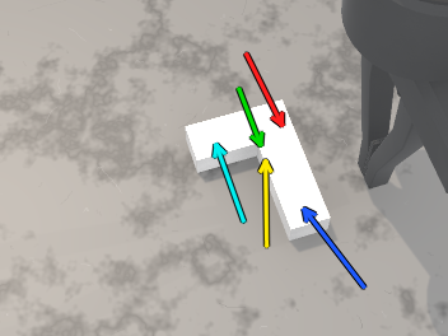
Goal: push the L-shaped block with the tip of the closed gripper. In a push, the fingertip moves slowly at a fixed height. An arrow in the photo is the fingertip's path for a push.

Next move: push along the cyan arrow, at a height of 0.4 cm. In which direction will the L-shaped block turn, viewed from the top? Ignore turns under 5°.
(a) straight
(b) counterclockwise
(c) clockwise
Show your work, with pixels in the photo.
The push goes from [243, 221] to [216, 145].
In the photo, it goes mostly up.
The center of mass is at [265, 159].
The push's line passes left of the center of mass.
Pushing up, left of the center of mass, turns it clockwise.
Answer: c
